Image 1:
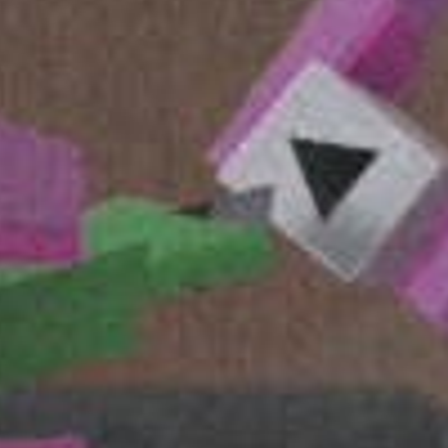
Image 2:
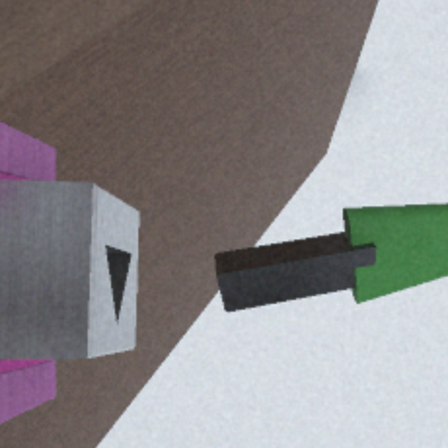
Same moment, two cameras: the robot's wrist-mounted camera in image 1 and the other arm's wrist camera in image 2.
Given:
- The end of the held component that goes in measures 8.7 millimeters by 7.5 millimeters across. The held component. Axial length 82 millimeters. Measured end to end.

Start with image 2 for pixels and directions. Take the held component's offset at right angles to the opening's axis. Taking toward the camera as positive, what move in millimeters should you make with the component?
8 mm
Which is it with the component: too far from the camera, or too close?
Too far from the camera, 8 mm.
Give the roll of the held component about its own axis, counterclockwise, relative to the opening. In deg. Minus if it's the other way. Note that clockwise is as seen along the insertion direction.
25
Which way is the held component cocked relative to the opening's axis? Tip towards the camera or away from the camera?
Towards
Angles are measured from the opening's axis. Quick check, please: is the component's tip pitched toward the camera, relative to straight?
Yes
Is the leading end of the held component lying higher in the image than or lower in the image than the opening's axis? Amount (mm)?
1 mm lower
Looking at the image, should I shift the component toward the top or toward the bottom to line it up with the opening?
Shift it toward the top of the image.
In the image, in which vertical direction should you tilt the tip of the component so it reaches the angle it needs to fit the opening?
Up
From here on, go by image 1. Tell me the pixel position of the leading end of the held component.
[244, 217]
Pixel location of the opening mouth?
[330, 170]
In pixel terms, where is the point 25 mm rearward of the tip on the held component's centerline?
[162, 243]
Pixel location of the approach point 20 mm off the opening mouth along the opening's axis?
[261, 143]
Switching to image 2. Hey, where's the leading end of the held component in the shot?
[218, 280]
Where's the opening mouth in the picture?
[118, 274]
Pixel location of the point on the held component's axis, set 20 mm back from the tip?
[359, 255]
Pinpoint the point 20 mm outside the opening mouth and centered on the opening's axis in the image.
[286, 276]
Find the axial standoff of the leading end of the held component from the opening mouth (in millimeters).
11
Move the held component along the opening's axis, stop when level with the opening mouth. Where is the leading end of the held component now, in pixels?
[137, 279]
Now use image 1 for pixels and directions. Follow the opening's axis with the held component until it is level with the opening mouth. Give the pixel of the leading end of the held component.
[282, 226]
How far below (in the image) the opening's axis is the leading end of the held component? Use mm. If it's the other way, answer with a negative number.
8
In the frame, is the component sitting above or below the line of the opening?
Below
